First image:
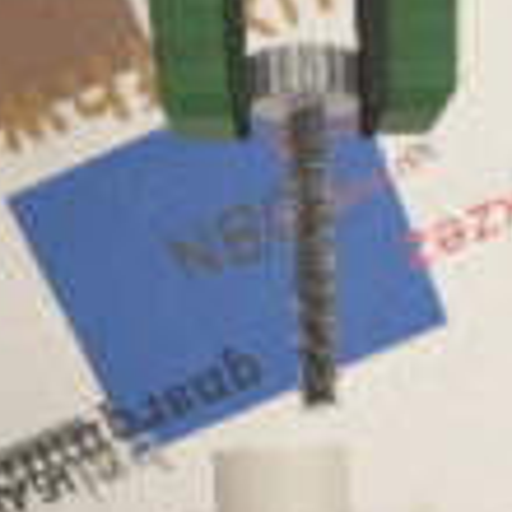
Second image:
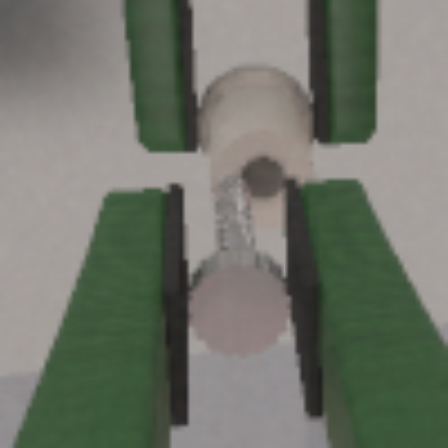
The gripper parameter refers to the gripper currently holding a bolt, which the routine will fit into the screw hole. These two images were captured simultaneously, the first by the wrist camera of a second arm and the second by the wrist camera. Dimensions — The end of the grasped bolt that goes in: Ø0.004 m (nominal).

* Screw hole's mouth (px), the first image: (280, 447)
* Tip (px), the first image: (320, 409)
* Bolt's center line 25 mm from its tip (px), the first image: (305, 113)
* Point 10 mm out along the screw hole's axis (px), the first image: (273, 331)
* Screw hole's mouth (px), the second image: (263, 180)
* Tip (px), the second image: (231, 190)
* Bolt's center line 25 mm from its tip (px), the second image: (238, 289)
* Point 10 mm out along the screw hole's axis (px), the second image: (267, 212)
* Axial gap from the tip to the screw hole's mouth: 0.0031 m
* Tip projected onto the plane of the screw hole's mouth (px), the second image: (230, 181)
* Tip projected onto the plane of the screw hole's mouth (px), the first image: (321, 446)

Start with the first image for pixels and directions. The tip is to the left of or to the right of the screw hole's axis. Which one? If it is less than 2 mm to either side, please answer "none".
Right

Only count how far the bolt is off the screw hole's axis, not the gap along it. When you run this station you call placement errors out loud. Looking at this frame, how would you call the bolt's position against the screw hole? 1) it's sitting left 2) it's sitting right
2
